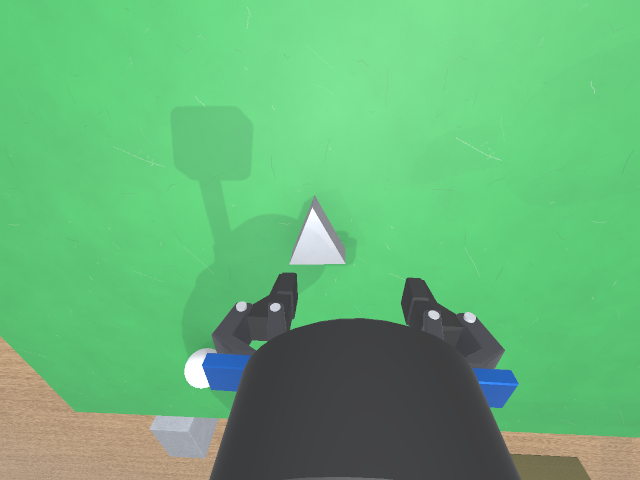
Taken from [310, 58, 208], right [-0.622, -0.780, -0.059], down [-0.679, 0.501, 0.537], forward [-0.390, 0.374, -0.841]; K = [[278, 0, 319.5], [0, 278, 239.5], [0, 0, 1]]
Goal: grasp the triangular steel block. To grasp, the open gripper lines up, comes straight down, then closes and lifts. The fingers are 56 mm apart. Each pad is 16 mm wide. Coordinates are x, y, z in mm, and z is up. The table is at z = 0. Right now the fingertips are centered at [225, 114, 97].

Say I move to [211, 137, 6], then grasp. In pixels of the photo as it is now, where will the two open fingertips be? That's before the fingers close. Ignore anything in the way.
[300, 236] and [366, 238]

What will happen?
A finger hits the triangular steel block on the way in.

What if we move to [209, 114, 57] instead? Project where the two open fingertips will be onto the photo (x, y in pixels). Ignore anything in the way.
[320, 261] and [403, 264]

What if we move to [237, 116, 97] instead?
[279, 274] and [387, 278]

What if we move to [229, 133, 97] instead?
[266, 296] and [368, 300]

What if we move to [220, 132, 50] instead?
[290, 257] and [370, 260]
